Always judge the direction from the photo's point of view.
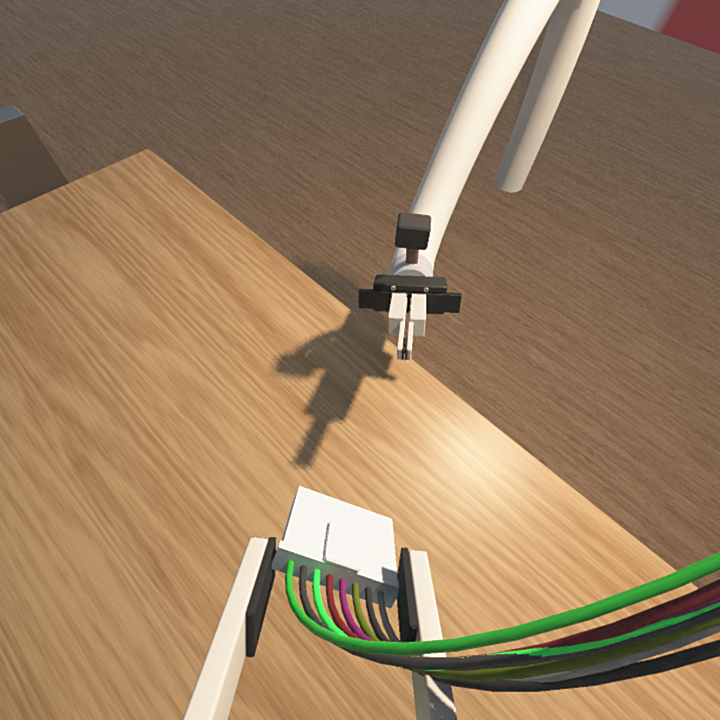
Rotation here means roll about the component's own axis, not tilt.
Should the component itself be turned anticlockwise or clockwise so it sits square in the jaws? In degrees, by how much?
17° anticlockwise

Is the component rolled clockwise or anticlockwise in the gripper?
Clockwise
